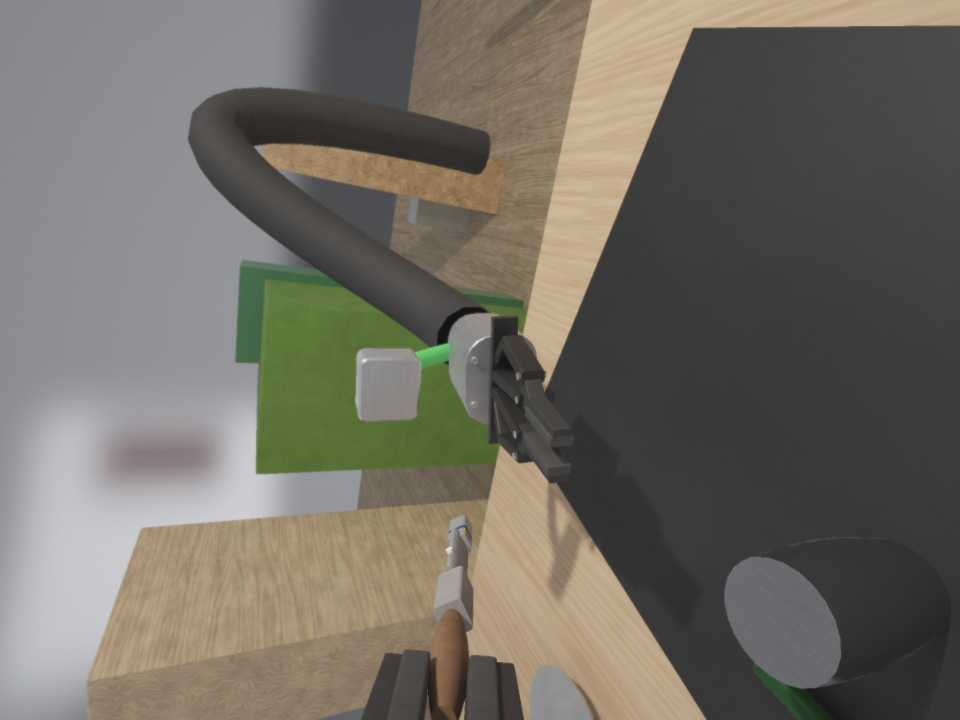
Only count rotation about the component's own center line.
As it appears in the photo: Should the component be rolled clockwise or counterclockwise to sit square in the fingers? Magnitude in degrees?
clockwise, 29°
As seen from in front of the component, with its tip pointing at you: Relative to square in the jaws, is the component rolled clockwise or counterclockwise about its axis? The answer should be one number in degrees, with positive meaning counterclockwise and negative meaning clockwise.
-29
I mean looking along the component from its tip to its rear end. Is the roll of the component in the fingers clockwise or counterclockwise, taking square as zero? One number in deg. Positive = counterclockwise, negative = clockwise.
-29
